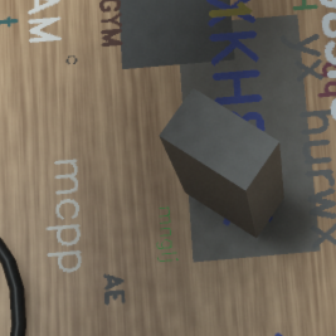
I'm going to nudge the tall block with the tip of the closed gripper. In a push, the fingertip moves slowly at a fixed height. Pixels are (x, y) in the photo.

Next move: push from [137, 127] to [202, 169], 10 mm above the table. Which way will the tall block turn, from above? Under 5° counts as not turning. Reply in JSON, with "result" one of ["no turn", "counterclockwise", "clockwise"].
{"result": "no turn"}
